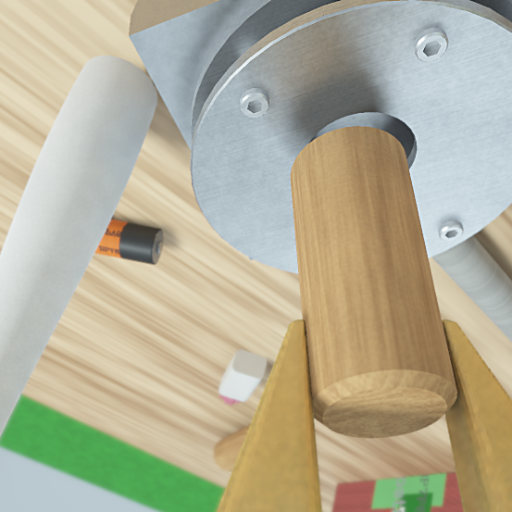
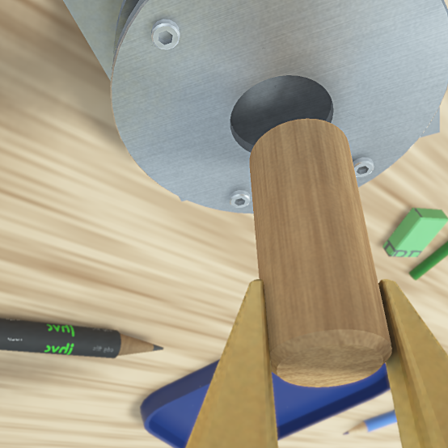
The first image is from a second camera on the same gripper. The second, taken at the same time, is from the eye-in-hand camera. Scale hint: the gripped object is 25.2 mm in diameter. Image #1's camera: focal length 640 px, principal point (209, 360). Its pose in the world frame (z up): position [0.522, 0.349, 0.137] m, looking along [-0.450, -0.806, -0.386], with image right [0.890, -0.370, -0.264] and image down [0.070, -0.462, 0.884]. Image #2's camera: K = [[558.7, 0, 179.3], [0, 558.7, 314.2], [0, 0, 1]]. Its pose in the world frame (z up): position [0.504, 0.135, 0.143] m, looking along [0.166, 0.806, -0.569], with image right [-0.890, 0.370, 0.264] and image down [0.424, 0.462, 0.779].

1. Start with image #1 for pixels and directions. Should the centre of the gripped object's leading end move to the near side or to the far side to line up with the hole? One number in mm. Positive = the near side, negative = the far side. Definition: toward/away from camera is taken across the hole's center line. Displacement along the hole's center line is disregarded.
-5.6
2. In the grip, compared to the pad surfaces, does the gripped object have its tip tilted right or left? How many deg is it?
0°
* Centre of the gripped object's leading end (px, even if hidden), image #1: (346, 166)
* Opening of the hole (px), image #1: (358, 159)
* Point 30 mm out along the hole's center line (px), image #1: (375, 260)
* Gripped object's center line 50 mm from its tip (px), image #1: (375, 361)
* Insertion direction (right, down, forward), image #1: [0.00, -0.87, 0.50]
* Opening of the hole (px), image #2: (281, 119)
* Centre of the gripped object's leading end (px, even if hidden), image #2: (297, 152)
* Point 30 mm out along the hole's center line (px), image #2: (292, 209)
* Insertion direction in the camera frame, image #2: [0.00, -0.87, 0.50]
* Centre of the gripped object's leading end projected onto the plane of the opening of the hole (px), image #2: (294, 133)
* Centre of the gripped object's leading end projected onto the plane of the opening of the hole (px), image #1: (343, 144)
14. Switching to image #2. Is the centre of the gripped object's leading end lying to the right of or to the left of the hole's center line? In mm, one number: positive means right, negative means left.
3.0
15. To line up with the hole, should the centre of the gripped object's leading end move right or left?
Left
